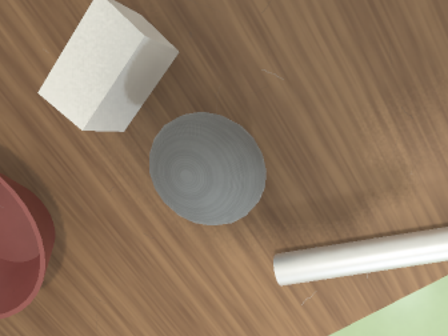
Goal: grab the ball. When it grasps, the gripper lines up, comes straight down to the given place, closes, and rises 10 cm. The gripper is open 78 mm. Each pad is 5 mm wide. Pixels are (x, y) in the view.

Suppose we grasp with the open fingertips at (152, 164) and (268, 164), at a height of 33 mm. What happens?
It's held firmly, and lifts cleanly.
